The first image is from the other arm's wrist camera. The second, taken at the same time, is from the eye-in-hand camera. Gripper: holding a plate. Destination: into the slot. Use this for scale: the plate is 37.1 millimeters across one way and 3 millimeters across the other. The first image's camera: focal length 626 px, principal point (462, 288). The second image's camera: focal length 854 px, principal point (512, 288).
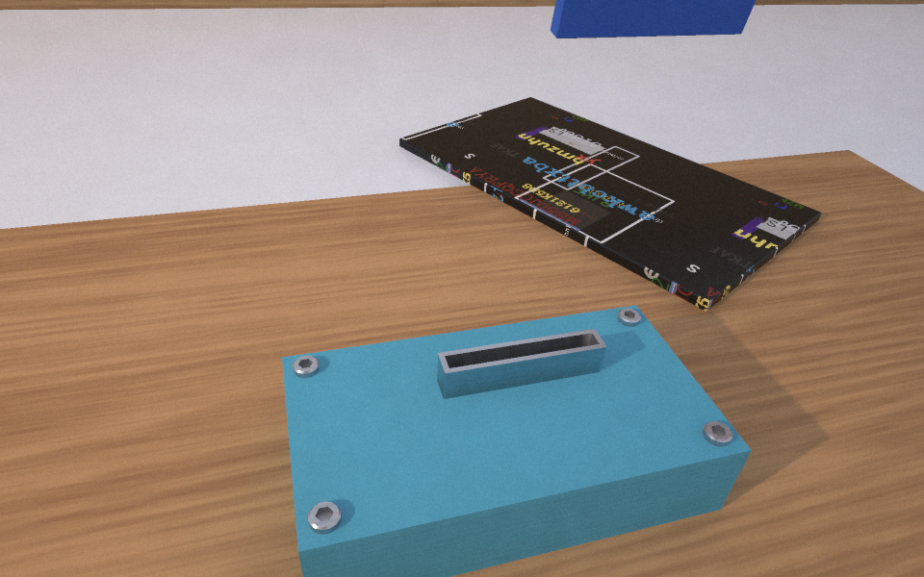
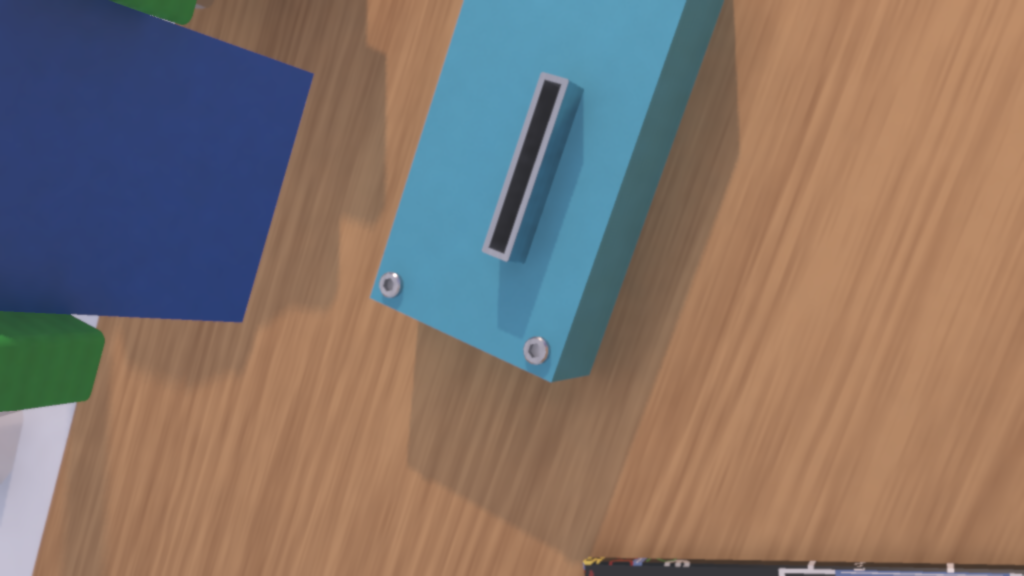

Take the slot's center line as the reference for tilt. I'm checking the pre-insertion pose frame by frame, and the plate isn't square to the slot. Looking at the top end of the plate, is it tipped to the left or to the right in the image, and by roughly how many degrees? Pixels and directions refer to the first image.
To the right, about 5°

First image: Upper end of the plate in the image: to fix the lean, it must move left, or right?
left

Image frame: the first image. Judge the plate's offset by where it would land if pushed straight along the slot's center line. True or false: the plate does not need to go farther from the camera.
True

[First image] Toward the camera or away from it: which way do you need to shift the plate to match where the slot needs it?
Toward

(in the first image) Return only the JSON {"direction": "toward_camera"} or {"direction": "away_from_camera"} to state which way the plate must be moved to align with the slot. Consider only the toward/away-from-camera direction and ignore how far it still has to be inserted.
{"direction": "toward_camera"}

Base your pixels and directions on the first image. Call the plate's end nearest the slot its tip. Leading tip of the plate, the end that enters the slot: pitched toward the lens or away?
Away

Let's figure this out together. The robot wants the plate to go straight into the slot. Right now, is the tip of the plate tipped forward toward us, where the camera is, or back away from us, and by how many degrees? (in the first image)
Back away from us, 8 degrees.

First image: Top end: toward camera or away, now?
toward

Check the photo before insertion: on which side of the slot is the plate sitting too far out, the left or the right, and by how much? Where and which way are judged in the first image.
The right, 13 mm

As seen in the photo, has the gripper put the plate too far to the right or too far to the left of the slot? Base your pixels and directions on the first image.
It has put it too far to the right.
